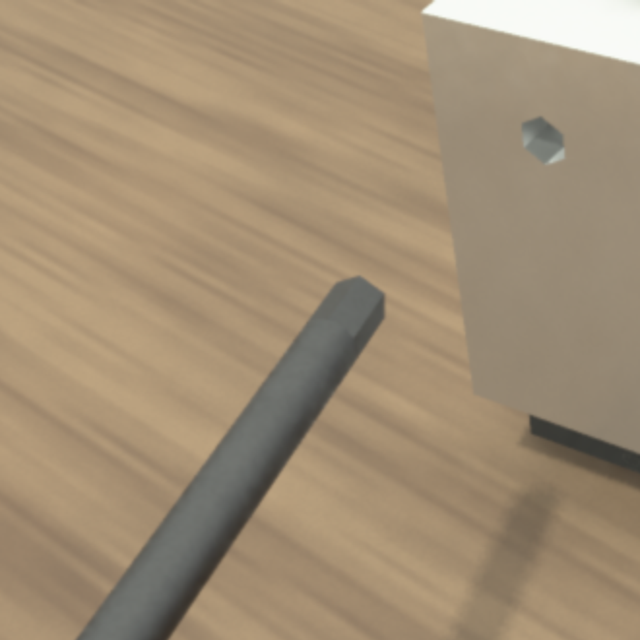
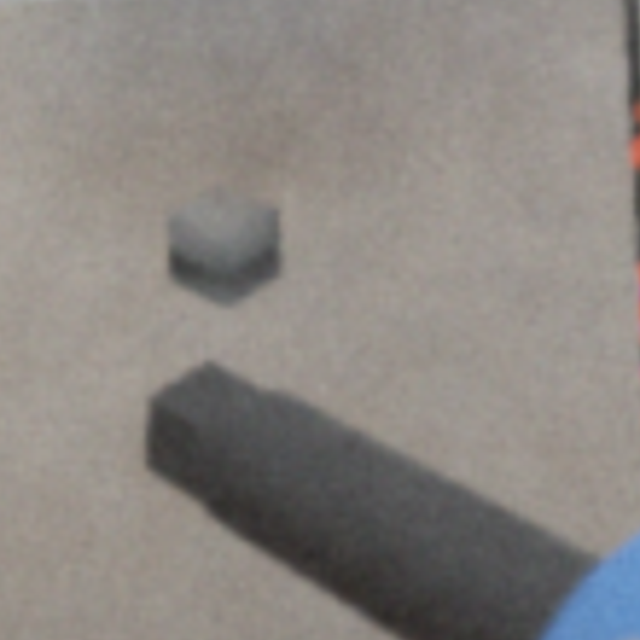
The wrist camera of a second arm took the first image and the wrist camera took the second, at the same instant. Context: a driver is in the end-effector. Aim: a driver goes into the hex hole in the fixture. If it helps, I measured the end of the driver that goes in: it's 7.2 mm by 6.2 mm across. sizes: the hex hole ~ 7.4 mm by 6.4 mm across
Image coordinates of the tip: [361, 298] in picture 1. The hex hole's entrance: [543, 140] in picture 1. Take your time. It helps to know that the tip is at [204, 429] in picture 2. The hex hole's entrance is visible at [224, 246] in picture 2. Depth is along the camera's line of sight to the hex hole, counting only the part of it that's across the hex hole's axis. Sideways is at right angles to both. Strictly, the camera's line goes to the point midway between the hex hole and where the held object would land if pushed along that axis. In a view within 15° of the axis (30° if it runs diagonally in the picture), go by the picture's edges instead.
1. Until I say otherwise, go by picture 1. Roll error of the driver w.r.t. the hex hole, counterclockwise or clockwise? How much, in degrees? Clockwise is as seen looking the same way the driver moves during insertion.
Clockwise, 5 degrees
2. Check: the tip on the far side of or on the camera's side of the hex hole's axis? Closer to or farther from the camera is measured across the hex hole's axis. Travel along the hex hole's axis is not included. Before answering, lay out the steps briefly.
Picture 1: tip at [361, 298], hex hole at [543, 140]
Picture 2: tip at [204, 429], hex hole at [224, 246]
Let g be the gap along the axis, d the offset away from picture 1's camera, and s the offset downward in picture 1
s ≈ -1.1 mm
In picture 1 it looks 28.3 mm out along the axis: 0.72 g + 0.7 d = 28.3
In picture 2 it looks -2.2 mm across the axis (right is positive): -0.72 d + 0.7 s = -2.2
Solving: g = 37.4 mm, d = 2.0 mm
So: Far side
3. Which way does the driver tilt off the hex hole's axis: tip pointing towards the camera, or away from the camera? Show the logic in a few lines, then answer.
If it were straight, the driver would be seen about 54° from end-on
It's seen about 41° from end-on
Its back end leans 54 - 41 = 13° towards the camera, so its tip points away from the camera
So: Away
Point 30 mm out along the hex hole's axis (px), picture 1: [412, 263]
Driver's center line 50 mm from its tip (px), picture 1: [168, 573]
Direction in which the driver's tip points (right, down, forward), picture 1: [0.32, -0.61, 0.72]
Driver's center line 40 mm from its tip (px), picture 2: [460, 579]
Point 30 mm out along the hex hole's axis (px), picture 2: [241, 375]
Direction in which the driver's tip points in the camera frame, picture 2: [-0.29, -0.12, 0.95]
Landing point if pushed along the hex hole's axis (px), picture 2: [188, 261]
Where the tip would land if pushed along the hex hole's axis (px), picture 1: [529, 141]
